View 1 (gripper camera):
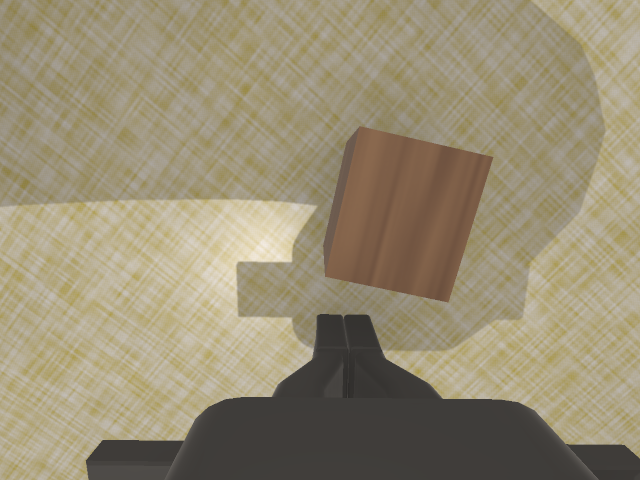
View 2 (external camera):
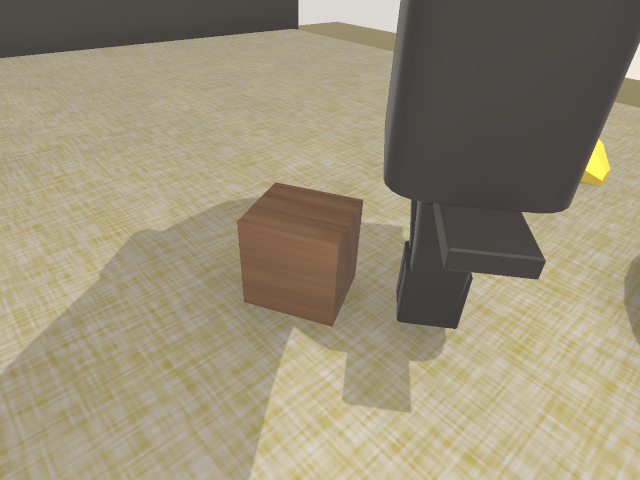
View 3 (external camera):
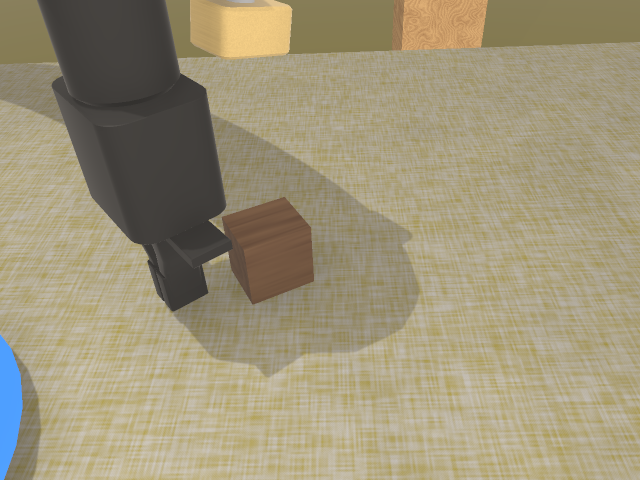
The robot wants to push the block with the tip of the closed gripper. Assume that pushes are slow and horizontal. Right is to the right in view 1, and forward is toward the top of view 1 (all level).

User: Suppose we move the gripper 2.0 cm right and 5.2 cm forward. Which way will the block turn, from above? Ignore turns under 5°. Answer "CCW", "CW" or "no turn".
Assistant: CCW
